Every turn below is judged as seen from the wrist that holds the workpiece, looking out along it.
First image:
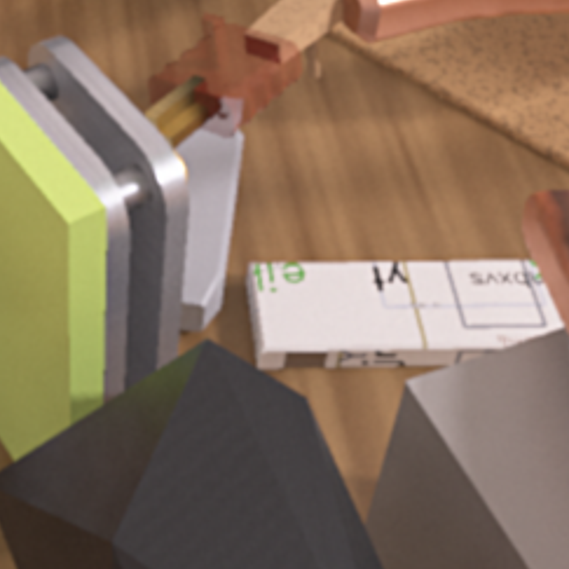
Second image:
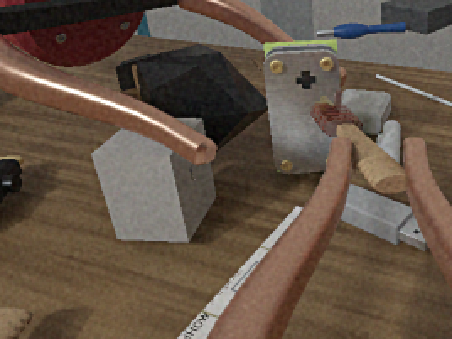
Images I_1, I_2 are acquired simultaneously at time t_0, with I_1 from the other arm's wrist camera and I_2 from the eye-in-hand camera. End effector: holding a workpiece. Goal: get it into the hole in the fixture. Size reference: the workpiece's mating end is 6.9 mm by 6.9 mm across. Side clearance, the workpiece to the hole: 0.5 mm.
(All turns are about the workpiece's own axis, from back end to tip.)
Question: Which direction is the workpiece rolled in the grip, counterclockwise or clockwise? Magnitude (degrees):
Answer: Clockwise, 11.8 degrees
